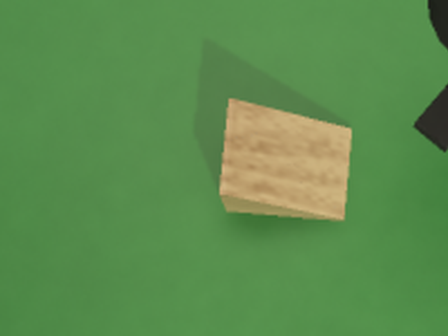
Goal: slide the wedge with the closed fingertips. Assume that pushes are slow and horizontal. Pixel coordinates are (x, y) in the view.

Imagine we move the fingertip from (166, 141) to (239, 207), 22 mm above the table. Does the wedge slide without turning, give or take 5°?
No
